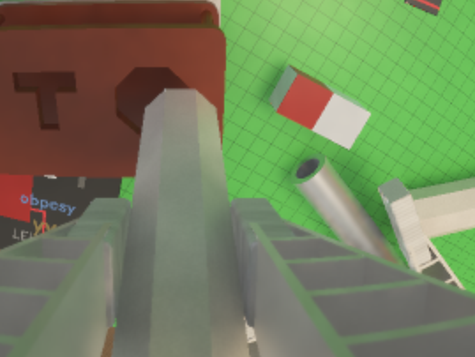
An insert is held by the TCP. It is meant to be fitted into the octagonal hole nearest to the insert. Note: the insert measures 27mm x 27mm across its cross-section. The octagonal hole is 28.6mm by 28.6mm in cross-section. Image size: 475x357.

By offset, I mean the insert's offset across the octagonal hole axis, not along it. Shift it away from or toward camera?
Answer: Toward
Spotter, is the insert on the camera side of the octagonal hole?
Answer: No
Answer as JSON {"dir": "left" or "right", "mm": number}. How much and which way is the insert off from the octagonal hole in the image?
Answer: {"dir": "right", "mm": 11}
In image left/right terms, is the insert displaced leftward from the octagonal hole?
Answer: No
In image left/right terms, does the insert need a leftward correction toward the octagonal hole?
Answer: Yes
